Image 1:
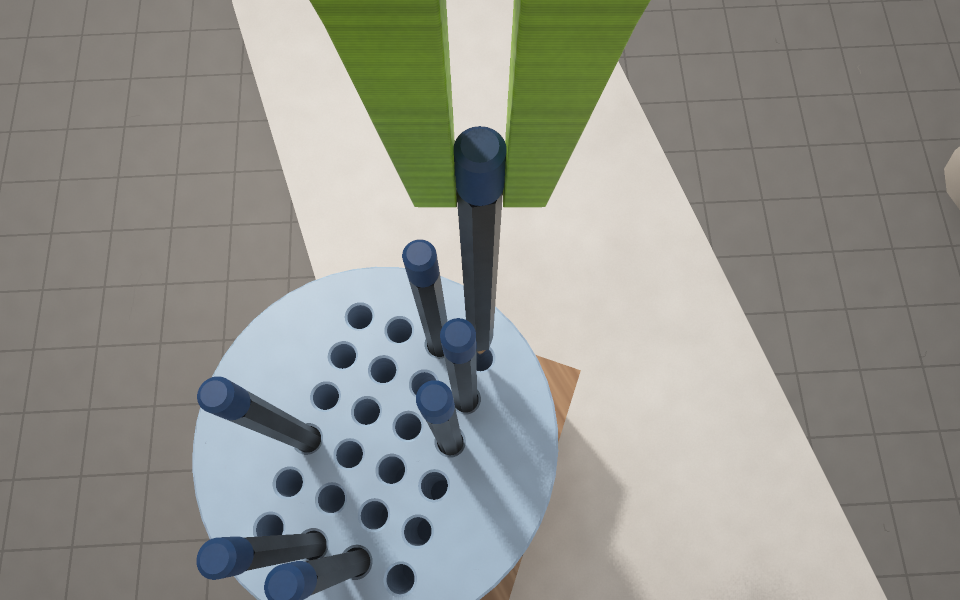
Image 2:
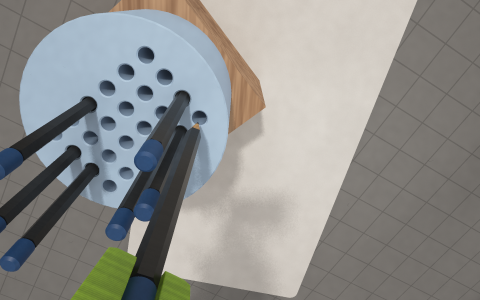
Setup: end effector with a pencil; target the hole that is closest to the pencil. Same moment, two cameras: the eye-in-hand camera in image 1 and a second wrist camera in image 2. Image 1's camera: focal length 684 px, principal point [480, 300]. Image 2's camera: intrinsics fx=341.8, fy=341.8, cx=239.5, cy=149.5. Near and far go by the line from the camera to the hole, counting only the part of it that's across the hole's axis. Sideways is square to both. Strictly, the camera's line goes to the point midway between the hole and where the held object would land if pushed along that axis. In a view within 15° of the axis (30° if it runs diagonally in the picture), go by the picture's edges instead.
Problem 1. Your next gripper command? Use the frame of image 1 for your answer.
It's lined up and straight, so push it straight in.
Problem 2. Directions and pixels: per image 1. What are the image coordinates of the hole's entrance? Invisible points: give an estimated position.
[480, 358]
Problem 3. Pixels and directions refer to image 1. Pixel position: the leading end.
[480, 353]
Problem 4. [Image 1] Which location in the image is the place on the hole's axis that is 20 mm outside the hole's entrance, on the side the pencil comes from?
[480, 341]
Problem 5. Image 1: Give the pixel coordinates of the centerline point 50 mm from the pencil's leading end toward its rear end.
[480, 302]
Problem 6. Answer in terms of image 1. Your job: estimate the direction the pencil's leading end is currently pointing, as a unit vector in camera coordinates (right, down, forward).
[0.00, 0.31, 0.95]
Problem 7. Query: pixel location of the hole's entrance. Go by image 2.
[199, 118]
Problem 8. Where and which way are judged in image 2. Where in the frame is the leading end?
[197, 122]
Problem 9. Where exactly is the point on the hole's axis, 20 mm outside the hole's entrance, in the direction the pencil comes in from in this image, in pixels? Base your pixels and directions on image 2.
[194, 132]
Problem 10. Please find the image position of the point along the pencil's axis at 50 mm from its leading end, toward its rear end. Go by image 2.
[182, 167]
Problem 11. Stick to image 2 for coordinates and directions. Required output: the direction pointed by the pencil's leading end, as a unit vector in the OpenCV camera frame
[0.00, -0.40, 0.91]
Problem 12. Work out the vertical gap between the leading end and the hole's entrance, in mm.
6.5 mm
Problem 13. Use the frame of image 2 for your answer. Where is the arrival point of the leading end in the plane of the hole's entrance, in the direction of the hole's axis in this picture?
[199, 118]
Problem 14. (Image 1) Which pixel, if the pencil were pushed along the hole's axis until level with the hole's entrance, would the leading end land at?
[480, 358]
